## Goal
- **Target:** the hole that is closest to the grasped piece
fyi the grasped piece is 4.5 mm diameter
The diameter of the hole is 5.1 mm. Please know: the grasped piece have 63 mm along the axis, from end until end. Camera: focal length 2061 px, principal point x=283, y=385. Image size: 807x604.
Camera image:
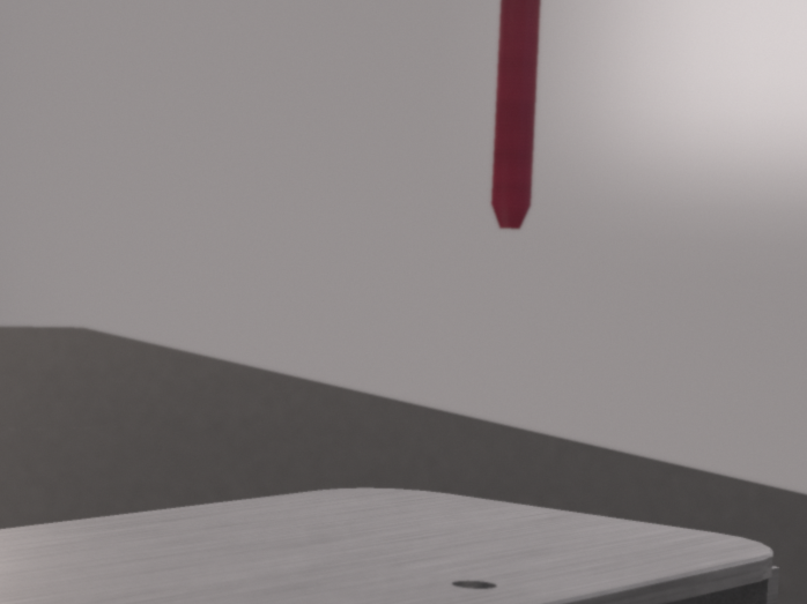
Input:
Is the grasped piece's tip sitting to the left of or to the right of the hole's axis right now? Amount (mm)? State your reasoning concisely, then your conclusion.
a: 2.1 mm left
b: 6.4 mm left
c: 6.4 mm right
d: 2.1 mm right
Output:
Tip at x=509, y=228, hole at x=474, y=584
Gap along the axis ≈ 40.3 mm
Pushed straight in, it lands at x=493, y=584
Its miss has a component of 18.8 px to the right
Scale that way ≈ 8.87 px/mm
Offset = 18.8 / 8.87 = 2.1 mm
Final answer: d

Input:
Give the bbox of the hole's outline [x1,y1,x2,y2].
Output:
[451, 580, 496, 588]

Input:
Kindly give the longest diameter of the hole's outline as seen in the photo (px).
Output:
45 px

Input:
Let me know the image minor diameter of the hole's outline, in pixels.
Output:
8 px

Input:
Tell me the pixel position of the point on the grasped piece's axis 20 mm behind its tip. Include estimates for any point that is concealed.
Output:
x=518, y=48

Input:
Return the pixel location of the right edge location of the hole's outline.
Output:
x=496, y=586

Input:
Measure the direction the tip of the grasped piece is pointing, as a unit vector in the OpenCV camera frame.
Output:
[-0.04, 1.00, 0.09]

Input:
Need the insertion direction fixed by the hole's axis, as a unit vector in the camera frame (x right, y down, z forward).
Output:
[-0.04, 1.00, 0.09]

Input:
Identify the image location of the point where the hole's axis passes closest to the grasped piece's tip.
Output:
x=490, y=228
